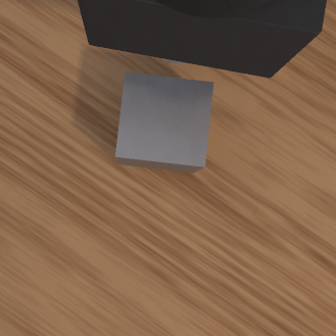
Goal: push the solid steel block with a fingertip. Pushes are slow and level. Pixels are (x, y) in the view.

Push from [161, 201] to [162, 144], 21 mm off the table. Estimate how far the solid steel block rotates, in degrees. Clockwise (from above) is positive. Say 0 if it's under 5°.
0
